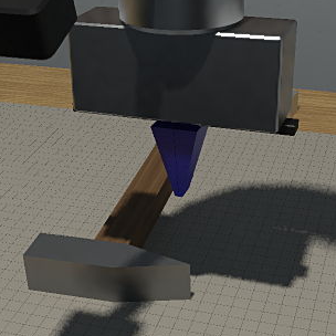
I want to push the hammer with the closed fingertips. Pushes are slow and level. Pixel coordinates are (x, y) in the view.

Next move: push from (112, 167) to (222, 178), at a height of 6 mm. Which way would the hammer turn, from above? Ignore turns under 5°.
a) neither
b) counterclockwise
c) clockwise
c
